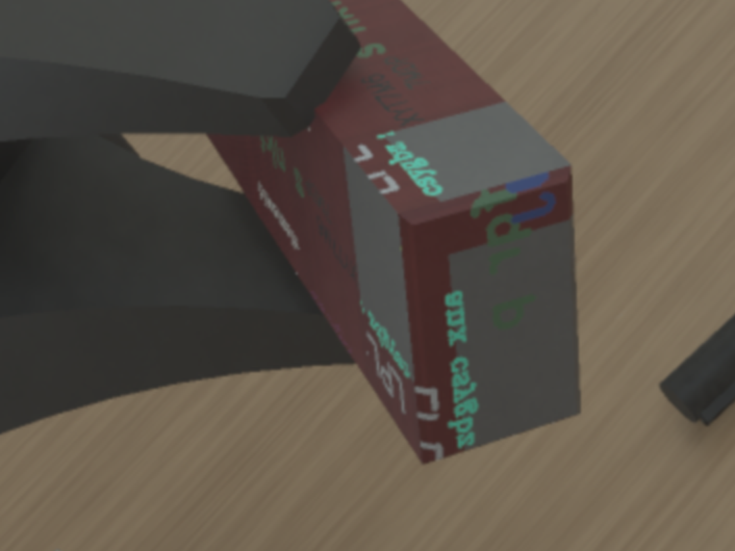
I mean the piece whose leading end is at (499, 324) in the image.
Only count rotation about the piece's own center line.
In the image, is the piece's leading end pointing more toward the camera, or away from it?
Toward
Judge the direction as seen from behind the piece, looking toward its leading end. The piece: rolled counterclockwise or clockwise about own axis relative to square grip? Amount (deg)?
27° counterclockwise
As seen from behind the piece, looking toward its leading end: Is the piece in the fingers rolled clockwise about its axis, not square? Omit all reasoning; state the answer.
No
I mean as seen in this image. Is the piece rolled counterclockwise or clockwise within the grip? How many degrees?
27° clockwise
